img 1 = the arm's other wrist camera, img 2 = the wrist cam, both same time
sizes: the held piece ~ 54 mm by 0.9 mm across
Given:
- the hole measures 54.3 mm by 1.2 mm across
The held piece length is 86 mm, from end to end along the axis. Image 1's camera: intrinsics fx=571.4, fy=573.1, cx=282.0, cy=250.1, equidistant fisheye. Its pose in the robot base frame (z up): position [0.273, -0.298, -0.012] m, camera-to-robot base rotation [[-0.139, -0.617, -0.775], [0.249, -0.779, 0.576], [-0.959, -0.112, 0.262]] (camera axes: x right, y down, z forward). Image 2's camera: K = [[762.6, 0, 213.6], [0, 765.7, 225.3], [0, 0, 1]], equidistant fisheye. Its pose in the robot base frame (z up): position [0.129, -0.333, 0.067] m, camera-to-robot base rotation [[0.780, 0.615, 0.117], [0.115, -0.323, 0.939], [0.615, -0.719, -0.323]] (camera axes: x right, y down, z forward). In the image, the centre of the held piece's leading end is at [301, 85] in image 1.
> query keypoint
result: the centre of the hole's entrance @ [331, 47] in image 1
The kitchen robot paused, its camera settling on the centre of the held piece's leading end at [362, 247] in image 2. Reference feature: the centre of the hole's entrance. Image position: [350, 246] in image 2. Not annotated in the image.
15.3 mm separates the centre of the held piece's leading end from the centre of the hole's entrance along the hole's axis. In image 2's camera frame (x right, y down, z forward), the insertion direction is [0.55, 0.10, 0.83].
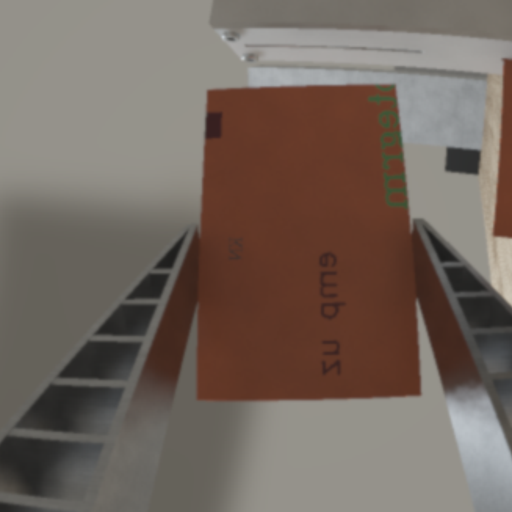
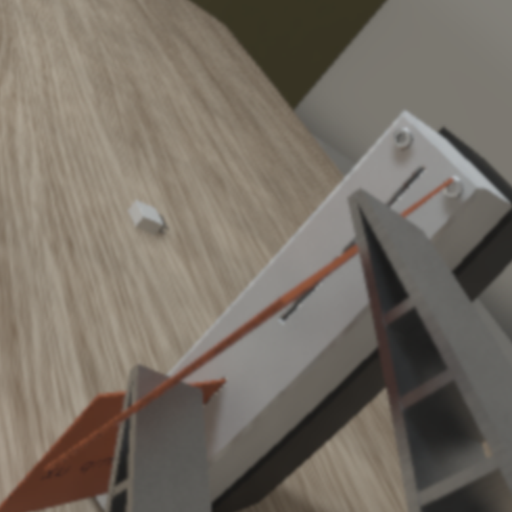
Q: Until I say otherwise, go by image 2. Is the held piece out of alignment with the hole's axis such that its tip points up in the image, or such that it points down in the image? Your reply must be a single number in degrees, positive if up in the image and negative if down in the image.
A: 17
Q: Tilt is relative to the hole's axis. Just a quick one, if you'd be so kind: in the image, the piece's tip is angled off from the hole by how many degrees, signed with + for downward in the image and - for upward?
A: -17°
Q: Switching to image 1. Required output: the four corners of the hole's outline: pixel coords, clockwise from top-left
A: [249, 45], [418, 51], [418, 52], [250, 46]
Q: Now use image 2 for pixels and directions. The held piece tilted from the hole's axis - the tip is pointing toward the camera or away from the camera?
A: away
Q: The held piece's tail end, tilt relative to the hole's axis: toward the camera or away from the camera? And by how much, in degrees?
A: 5 degrees toward
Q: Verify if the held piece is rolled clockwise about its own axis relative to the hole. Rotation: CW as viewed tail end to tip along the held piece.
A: yes
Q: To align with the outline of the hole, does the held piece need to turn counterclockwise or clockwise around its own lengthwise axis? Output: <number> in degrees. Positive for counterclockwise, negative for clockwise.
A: 12
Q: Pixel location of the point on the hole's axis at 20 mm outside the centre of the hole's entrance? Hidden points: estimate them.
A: [316, 240]
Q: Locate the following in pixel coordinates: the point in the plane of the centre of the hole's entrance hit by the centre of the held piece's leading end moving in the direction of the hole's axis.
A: [385, 252]
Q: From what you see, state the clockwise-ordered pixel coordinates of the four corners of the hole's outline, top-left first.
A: [418, 168], [421, 172], [285, 319], [282, 316]
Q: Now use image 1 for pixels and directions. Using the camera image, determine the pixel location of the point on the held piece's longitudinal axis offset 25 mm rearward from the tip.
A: [303, 164]
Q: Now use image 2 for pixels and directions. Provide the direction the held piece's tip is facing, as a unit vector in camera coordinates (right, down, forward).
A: [0.50, -0.21, 0.84]
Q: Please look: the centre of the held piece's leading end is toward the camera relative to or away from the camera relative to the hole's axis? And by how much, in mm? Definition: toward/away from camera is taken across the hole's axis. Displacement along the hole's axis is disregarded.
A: 10 mm toward
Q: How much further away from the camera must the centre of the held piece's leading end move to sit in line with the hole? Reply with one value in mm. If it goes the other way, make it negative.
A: 10
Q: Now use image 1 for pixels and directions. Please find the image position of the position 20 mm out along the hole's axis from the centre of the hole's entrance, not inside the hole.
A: [324, 110]
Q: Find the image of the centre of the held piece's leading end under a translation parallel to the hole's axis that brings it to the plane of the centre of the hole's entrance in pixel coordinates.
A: [307, 36]
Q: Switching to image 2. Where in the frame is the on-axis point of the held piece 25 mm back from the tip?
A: [320, 278]
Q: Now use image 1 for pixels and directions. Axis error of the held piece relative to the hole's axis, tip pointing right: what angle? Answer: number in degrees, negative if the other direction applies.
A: -8
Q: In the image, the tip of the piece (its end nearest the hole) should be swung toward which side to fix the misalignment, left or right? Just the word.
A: right
